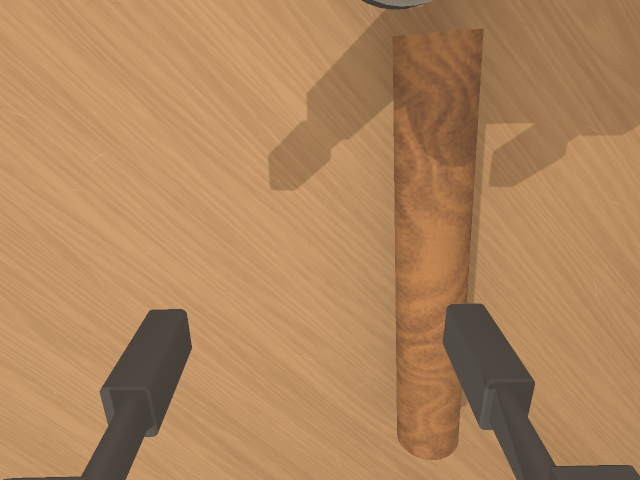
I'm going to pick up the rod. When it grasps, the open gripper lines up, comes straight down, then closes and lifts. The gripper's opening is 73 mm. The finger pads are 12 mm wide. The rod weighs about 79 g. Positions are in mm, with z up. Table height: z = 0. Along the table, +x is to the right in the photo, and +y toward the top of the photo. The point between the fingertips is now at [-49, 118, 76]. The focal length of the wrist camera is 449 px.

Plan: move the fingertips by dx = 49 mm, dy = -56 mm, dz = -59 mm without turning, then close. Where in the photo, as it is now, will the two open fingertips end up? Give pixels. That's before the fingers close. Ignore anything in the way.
[344, 357] and [503, 354]

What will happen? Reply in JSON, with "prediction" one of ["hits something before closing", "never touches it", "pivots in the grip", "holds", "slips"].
{"prediction": "holds"}
